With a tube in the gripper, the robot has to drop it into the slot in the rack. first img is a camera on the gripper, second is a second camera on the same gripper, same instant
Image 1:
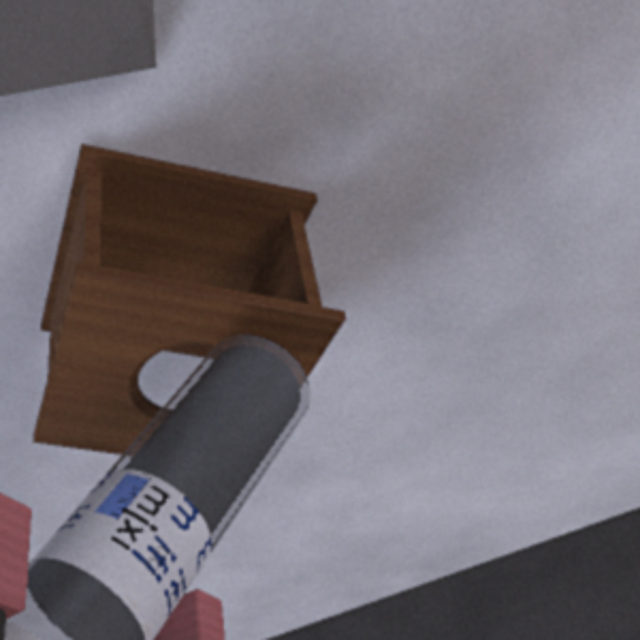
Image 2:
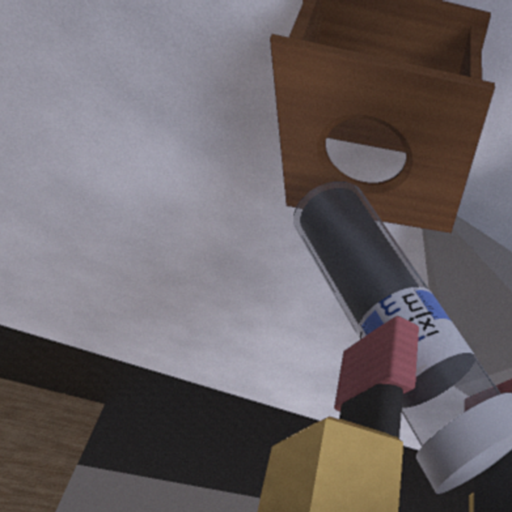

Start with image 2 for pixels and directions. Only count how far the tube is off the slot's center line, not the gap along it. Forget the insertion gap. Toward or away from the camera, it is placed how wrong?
Too far away from the camera
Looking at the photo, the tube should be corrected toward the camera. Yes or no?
Yes
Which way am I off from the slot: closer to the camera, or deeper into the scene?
Deeper into the scene.
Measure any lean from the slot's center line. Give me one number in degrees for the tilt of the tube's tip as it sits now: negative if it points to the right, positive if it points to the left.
+32°
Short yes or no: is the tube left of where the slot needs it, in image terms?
Yes
